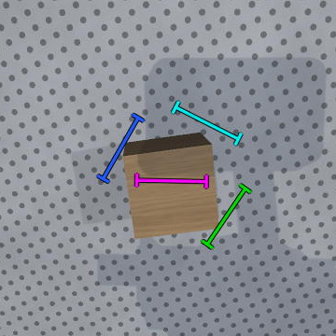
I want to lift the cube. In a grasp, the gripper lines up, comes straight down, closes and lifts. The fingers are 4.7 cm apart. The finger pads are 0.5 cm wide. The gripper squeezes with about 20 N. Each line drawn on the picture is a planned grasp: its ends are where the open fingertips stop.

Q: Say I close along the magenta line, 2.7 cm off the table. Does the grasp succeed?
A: No.
